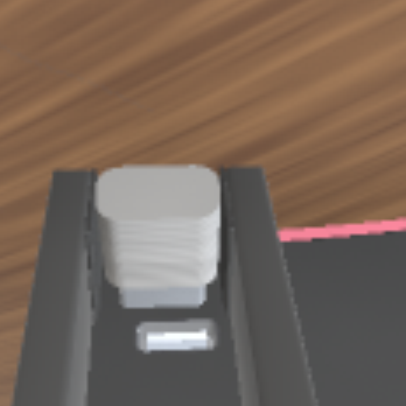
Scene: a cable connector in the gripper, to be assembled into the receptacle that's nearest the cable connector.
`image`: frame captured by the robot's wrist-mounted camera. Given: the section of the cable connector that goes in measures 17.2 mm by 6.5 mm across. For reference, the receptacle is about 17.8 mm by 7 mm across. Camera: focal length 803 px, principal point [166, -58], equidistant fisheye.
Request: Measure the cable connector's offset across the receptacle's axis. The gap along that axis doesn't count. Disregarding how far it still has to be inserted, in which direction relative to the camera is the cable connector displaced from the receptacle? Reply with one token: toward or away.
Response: away

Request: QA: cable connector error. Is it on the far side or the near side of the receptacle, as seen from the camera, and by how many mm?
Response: Far side, 3.0 mm

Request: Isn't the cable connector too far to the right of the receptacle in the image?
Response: No

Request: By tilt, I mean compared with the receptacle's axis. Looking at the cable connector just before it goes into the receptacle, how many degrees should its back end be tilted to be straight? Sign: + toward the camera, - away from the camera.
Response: +10°

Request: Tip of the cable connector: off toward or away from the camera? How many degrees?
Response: Toward, 10°

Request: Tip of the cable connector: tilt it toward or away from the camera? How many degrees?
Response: Away, 10°
